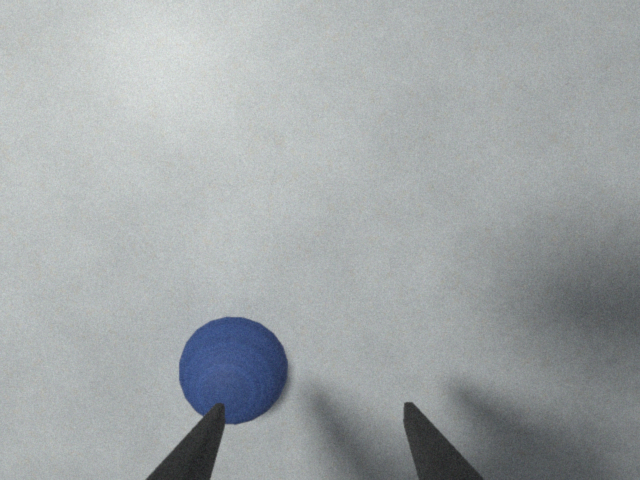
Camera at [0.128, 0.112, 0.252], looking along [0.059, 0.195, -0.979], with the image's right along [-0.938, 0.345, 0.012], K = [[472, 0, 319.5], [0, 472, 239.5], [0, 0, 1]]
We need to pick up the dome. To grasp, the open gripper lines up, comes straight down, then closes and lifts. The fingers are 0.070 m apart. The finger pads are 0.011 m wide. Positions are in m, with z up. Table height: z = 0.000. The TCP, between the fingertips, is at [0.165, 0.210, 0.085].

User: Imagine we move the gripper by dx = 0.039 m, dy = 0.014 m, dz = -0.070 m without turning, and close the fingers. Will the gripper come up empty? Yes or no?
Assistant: Yes

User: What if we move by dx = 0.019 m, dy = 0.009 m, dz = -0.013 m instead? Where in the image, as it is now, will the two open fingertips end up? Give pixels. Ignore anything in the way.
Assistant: [196, 428] and [361, 427]

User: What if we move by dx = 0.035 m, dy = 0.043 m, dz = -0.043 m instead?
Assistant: [209, 459] and [348, 458]

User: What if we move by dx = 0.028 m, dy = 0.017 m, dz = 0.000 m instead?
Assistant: [177, 470] and [351, 469]
